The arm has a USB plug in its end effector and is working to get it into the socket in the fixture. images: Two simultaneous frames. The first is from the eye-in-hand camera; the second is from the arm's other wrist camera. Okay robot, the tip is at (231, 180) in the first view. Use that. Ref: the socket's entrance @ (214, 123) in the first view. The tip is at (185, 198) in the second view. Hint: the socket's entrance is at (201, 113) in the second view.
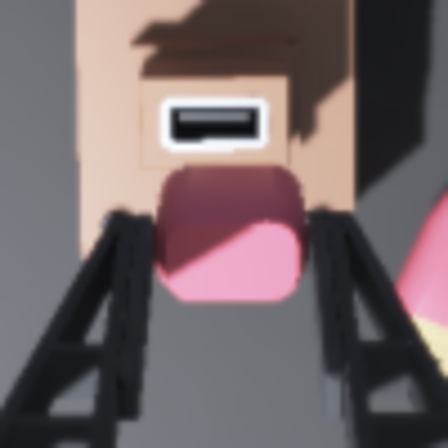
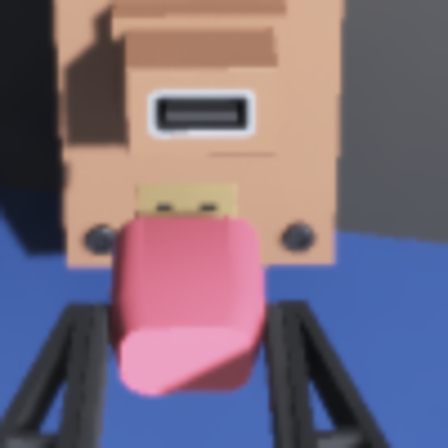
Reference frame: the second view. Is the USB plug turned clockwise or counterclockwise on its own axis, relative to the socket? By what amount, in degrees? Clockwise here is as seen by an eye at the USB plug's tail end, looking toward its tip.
0°

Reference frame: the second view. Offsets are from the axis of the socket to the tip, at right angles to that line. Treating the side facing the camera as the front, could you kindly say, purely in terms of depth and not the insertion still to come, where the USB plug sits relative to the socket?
In front of it

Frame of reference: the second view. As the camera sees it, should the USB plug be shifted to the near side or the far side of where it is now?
the far side

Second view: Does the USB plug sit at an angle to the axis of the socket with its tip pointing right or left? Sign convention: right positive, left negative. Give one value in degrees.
0

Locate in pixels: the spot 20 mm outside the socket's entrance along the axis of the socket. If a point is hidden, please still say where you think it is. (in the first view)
(213, 158)

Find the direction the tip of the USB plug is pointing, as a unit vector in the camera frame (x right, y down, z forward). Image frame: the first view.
[0.08, -0.07, 0.99]

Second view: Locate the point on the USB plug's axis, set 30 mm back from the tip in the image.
(186, 342)

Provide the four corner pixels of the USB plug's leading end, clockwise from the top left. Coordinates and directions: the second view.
(136, 183), (235, 182), (234, 213), (137, 215)

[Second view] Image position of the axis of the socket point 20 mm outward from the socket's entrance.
(204, 188)

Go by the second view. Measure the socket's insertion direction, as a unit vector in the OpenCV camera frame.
[0.07, -0.38, 0.92]

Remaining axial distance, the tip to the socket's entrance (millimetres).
25.1 mm

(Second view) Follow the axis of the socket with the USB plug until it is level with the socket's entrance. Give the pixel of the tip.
(184, 104)

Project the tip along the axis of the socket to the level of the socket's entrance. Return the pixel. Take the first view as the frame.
(230, 134)

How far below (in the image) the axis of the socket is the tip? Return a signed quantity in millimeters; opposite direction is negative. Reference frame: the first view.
1.5
